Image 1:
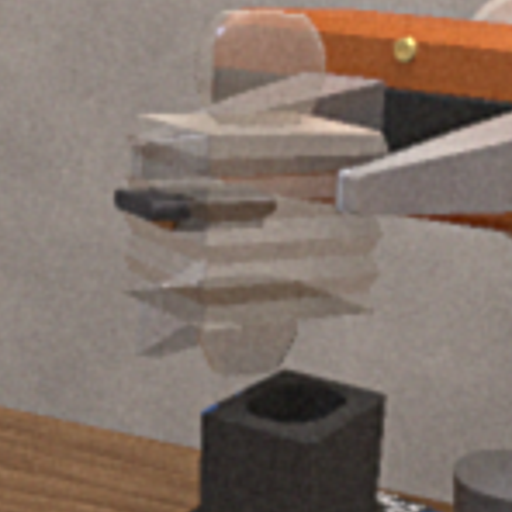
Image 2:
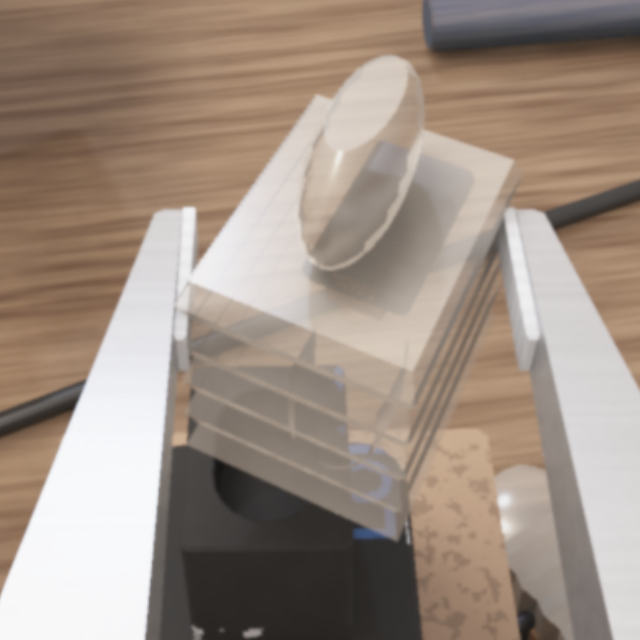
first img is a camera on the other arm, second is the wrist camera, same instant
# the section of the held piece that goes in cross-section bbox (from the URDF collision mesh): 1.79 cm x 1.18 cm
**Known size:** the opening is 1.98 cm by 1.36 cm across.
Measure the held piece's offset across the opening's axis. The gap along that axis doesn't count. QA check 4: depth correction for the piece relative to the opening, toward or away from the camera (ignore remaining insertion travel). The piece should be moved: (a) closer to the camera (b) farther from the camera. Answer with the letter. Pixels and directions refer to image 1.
a
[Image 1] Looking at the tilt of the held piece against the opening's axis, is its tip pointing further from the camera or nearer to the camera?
Nearer
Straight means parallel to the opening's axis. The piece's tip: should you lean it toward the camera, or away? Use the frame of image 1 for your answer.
away
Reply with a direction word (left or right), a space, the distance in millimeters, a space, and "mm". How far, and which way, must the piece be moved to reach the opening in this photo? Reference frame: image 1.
right 8.9 mm
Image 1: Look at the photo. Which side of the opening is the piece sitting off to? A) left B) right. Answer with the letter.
A
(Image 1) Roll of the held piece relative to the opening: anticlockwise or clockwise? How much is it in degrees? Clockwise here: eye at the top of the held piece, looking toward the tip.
26° clockwise
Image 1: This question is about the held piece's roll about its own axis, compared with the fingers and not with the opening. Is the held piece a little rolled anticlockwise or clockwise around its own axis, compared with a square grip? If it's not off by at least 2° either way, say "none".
Clockwise
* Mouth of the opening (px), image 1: (296, 402)
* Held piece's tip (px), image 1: (244, 368)
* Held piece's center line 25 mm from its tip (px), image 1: (252, 220)
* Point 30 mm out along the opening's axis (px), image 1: (307, 225)
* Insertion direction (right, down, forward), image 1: [-0.06, 0.92, 0.38]
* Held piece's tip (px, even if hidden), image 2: (345, 428)
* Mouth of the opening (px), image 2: (267, 450)
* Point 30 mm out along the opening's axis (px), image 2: (259, 295)
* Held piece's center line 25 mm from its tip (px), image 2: (353, 307)
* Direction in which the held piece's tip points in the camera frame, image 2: [0.00, 0.76, 0.65]
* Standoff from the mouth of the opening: 3.8 mm
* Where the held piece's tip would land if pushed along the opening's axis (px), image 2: (344, 446)
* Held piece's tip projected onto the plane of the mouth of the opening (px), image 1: (243, 389)
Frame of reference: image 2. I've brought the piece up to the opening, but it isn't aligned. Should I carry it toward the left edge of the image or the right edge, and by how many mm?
The left edge, 10.1 mm
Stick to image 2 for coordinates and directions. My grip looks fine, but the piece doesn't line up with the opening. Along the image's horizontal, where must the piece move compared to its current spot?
To the left of it.
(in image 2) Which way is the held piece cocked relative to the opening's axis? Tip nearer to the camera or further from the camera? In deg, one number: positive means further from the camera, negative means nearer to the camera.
+3
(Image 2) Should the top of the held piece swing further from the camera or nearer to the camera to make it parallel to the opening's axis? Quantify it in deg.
3° further
